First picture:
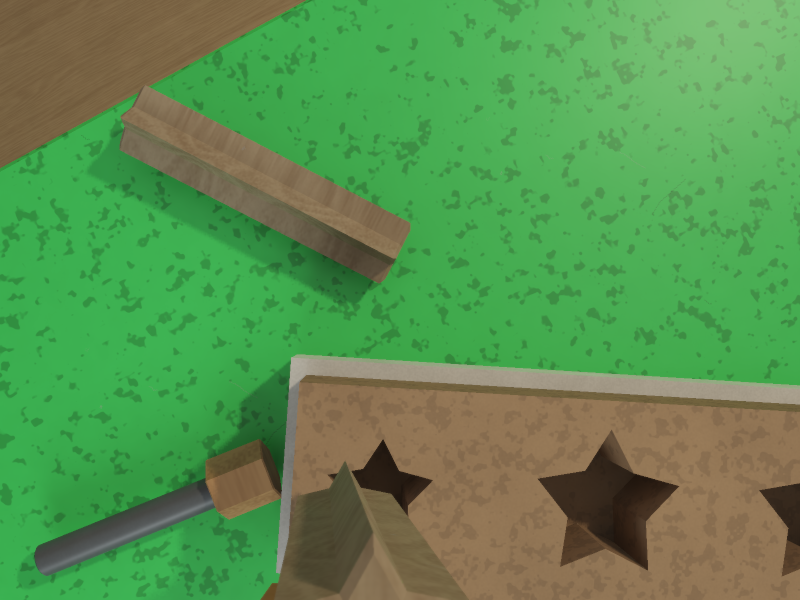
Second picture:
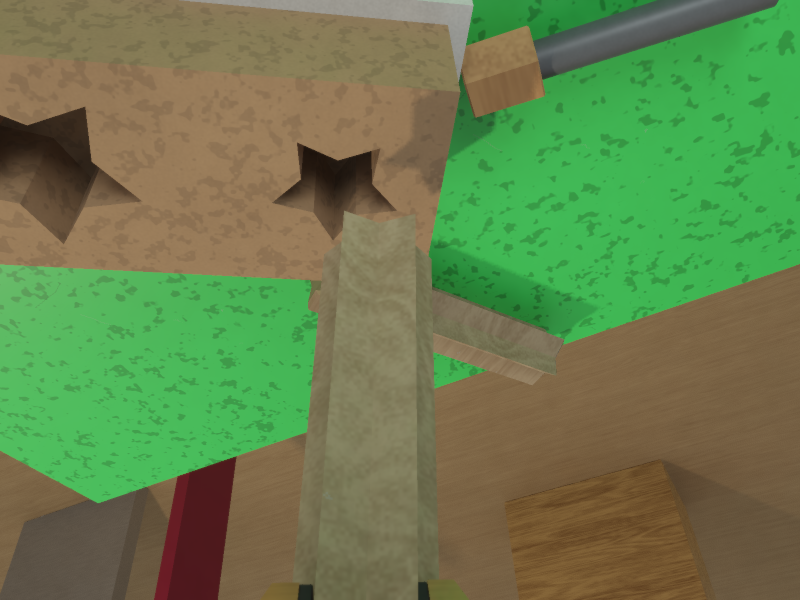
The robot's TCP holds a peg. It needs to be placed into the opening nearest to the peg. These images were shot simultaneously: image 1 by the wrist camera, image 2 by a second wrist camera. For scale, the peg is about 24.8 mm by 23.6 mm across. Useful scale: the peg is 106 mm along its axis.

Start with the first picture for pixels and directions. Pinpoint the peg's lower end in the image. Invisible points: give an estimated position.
(344, 509)
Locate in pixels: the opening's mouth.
(379, 494)
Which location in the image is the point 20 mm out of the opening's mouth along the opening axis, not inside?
(382, 512)
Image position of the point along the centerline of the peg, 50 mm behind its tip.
(353, 548)
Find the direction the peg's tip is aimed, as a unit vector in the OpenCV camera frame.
[-0.11, 0.13, 0.98]
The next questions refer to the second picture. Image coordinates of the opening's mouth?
(336, 190)
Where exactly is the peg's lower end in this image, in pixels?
(378, 240)
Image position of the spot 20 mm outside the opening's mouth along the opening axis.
(334, 246)
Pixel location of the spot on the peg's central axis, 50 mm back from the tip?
(371, 441)
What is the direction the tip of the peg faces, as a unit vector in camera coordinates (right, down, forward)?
[0.01, -0.79, 0.61]
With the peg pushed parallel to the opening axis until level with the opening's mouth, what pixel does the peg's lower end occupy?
(376, 192)
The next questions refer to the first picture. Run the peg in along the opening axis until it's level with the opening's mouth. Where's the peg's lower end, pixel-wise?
(345, 494)
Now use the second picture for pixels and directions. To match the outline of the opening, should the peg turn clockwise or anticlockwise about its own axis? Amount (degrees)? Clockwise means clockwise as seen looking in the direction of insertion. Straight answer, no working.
Clockwise, 4 degrees
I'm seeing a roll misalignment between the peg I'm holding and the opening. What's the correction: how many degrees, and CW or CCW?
4° CW
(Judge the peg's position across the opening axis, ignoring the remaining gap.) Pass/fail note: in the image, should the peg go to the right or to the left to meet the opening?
To the left
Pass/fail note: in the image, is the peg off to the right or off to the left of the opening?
Off to the right
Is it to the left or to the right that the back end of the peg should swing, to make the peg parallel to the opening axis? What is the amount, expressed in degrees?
Right, 3 degrees
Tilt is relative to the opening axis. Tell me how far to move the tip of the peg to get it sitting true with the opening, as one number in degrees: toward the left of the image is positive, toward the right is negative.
3°
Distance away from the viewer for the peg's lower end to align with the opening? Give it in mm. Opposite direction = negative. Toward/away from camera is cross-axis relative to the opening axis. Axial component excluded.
-0.4
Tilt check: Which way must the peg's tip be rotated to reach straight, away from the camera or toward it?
The tip must be rotated 6° away from the camera.
